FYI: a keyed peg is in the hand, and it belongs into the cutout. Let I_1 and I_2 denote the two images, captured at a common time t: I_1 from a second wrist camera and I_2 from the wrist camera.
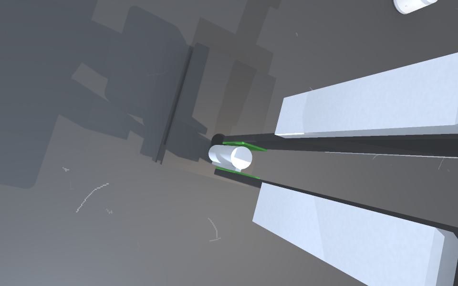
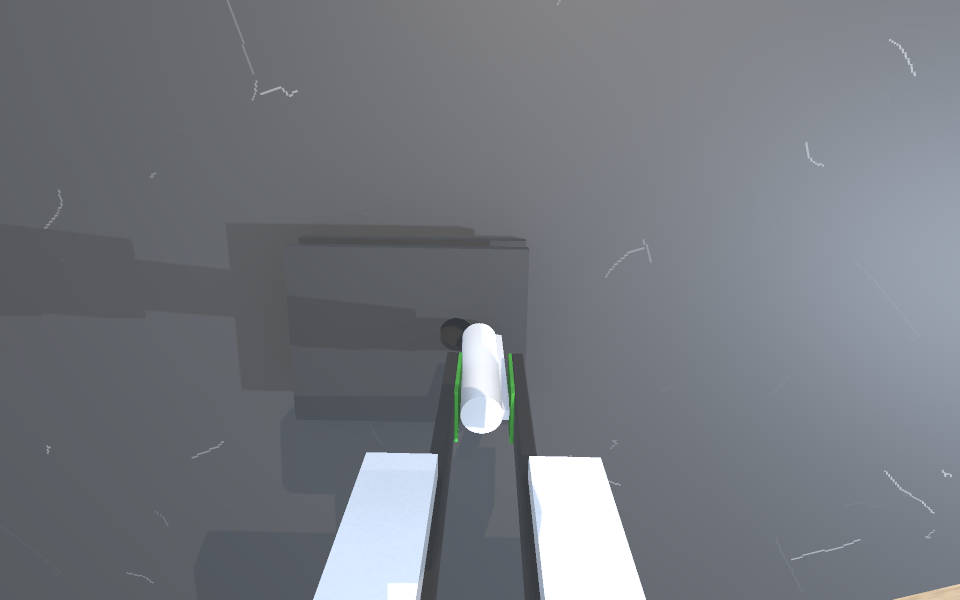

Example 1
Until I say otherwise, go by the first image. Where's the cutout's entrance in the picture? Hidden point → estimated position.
(219, 142)
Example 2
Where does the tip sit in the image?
(217, 153)
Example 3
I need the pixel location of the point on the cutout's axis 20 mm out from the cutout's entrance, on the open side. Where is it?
(232, 142)
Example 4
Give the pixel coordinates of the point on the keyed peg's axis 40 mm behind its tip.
(237, 157)
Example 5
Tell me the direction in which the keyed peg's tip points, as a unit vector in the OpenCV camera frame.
[-0.30, -0.01, 0.95]
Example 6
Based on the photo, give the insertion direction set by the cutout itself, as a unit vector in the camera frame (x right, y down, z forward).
[-0.41, -0.01, 0.91]
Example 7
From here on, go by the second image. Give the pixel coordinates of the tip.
(479, 338)
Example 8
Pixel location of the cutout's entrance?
(456, 334)
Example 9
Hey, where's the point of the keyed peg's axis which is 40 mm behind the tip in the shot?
(481, 402)
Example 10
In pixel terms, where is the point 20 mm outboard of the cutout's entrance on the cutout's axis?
(453, 355)
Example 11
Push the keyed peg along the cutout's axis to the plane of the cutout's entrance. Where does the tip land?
(479, 336)
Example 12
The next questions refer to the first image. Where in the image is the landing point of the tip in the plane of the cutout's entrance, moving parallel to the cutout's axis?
(215, 153)
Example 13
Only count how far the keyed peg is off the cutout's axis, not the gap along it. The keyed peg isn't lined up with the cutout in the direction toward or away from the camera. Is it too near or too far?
Too near
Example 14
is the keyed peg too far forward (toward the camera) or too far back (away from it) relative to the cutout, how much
too far forward, 2.1 mm
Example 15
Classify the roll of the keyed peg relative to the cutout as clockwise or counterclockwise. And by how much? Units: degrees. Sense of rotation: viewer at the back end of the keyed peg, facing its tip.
Clockwise, 0.2°
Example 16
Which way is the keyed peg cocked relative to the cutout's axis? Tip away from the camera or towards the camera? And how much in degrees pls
Away, 6.8°
